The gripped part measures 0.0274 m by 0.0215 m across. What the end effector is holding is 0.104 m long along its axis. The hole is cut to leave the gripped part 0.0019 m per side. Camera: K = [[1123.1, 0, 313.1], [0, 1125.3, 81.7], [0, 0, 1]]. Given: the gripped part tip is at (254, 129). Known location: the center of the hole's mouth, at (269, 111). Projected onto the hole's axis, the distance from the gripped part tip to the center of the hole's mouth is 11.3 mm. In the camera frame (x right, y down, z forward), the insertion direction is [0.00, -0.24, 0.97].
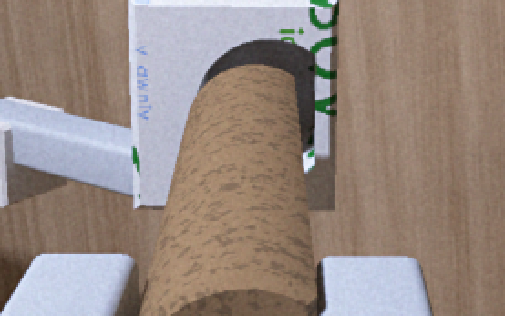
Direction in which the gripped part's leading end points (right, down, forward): [-0.04, -0.24, 0.97]
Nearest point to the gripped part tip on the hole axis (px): (267, 126)
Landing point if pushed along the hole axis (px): (257, 114)
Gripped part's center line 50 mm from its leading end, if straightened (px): (239, 218)
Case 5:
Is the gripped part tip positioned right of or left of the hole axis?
Left
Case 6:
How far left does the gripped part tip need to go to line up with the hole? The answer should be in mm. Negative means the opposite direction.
-2.4
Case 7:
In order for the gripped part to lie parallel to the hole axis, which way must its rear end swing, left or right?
Left
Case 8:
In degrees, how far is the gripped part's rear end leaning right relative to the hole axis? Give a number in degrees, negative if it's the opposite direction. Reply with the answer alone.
2
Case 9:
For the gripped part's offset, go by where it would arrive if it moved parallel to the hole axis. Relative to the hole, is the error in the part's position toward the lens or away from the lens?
Away from the lens
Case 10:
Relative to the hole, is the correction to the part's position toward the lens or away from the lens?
Toward the lens
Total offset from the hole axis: 2.6 mm
